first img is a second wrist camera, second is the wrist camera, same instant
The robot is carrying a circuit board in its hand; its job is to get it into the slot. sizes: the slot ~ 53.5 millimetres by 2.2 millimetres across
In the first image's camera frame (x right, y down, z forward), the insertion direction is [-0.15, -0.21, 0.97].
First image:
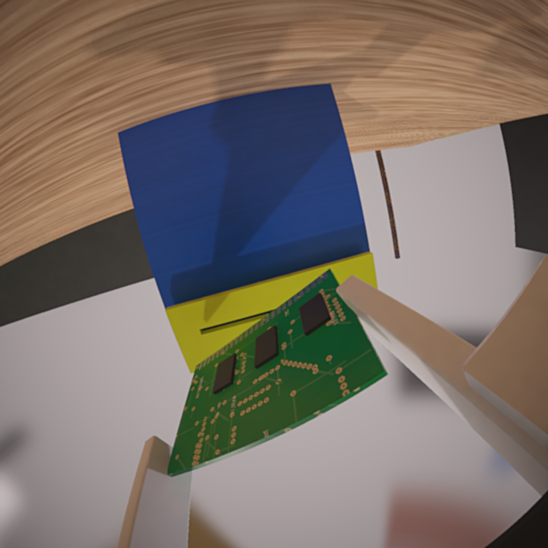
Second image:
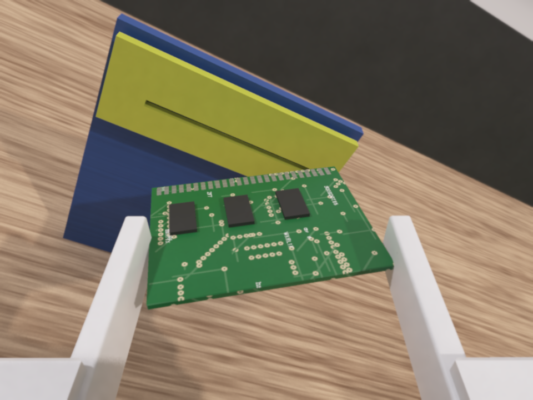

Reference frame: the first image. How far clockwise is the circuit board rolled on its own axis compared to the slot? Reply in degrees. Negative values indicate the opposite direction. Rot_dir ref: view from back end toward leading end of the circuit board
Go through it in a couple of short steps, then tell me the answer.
Across its leading end, its midline runs from (199, 365) to (329, 271)
Matched to the slot, that would run from (178, 339) to (344, 305)
So it's rolled about 27° counterclockwise
Answer: -27
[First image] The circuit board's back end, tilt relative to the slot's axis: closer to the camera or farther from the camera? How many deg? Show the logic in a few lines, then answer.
Leading end at (257, 324)
30 mm back along its center line: (254, 402)
If it were straight, that would be at (271, 383)
The difference has a component of 15.4 px farther from the camera
At about 3.92 px/mm, that's 15.4 / 3.92 = 3.9 mm
Its back end leans asin(3.9 / 30) = 7° that way, so its leading end points closer to the camera
Answer: farther, 7 deg
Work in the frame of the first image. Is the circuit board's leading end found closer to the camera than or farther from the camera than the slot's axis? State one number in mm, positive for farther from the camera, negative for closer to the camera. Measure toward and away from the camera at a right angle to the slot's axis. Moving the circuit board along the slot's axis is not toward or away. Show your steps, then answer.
The first image: leading end at (257, 324), slot at (275, 311)
The second image: leading end at (246, 178), slot at (231, 139)
Let g be the gap along the axis, d the offset away from the first image's camera, and s the offset to the right in the first image
s ≈ -6.7 mm
In the first image it looks 1.4 mm out along the axis: 0.38 g + 0.92 d + 0.09 s = 1.4
In the second image it looks 10.6 mm out along the axis: 0.53 g - 0.82 d - 0.22 s = 10.6
Solving: g = 12.6 mm, d = -3.0 mm
Answer: -3.0
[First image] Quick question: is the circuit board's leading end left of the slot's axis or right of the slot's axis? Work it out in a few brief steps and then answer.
Leading end at (257, 324), slot at (275, 311)
Gap along the axis ≈ 12.6 mm
Pushed straight in, it lands at (254, 309)
Its miss has a component of 19.8 px left
Scale that way ≈ 2.97 px/mm
Offset = 19.8 / 2.97 = 6.7 mm
Answer: left
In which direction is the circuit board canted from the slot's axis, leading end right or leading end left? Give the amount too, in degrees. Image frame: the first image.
right, 9 deg
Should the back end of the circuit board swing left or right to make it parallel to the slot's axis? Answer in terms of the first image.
right
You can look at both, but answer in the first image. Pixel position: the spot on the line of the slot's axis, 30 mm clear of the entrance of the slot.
(294, 354)
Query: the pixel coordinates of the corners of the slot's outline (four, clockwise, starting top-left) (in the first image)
(199, 329), (347, 287), (348, 293), (201, 334)
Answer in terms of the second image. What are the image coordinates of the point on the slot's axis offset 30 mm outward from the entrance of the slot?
(223, 204)
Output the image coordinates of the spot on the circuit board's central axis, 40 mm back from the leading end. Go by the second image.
(276, 283)
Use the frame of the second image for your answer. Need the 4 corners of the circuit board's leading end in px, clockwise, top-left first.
(154, 187), (332, 166), (331, 170), (155, 191)
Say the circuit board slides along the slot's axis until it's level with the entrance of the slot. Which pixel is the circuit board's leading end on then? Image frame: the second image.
(247, 154)
